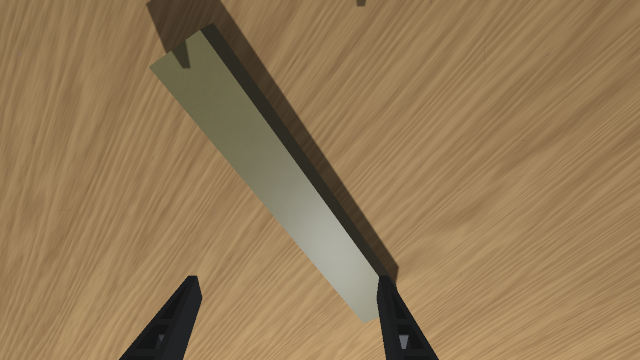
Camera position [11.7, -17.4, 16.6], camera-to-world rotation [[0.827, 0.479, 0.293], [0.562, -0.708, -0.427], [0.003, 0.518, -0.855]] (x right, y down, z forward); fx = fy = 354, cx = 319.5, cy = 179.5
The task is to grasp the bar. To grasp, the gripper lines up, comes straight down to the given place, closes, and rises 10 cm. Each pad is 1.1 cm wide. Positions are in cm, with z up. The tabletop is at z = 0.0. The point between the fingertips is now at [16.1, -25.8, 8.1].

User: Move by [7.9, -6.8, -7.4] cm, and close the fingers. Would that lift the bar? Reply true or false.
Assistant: false
